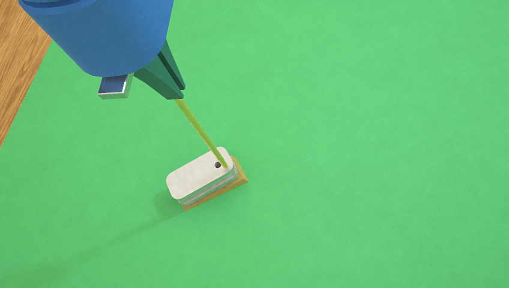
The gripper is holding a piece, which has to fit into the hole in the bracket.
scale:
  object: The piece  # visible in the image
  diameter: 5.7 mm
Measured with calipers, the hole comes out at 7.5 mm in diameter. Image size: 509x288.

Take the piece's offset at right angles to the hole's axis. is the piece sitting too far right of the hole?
yes

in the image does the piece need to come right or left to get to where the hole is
left

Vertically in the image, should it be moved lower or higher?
Higher

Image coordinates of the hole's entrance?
[217, 164]

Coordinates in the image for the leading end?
[225, 166]

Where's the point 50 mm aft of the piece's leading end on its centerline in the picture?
[210, 145]

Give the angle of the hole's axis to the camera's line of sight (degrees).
29°

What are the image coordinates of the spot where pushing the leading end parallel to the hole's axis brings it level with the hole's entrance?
[227, 168]
